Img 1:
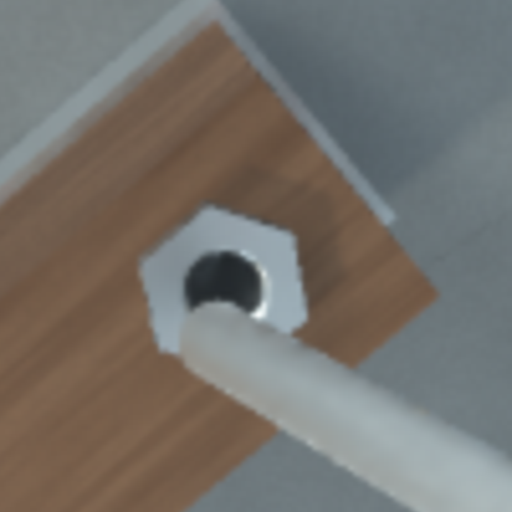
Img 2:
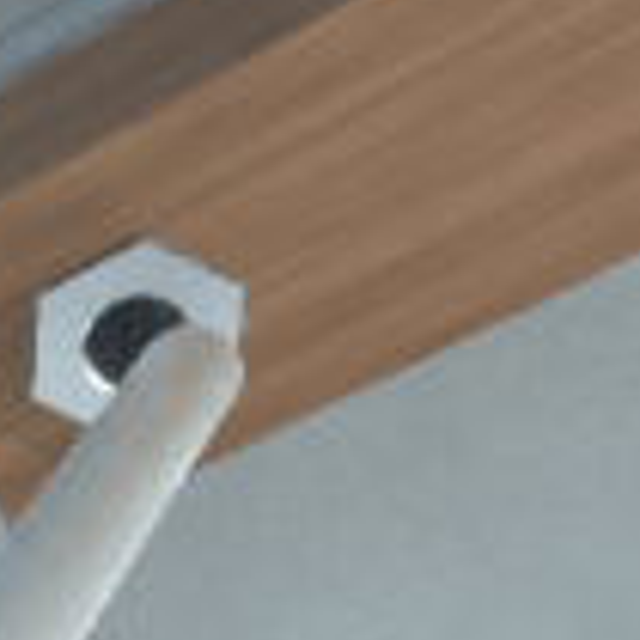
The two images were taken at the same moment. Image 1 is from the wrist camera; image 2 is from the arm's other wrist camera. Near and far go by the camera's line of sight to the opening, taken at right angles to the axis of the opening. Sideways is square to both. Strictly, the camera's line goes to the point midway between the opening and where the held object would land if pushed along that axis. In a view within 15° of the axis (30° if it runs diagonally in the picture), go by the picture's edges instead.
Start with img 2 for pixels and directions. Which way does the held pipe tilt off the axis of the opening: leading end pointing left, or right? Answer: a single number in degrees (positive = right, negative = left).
+16
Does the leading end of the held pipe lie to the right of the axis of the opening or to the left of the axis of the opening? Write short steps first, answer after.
Leading end at (190, 372), opening at (136, 344)
Gap along the axis ≈ 9.7 mm
Pushed straight in, it lands at (173, 331)
Its miss has a component of 39.1 px right
Scale that way ≈ 14.7 px/mm
Offset = 39.1 / 14.7 = 2.7 mm
=> right
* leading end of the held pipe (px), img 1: (214, 339)
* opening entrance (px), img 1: (225, 292)
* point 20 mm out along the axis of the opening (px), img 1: (257, 359)
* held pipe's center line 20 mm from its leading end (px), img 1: (319, 400)
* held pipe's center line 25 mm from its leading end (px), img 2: (113, 484)
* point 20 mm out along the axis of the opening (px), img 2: (169, 434)
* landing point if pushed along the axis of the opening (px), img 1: (200, 307)
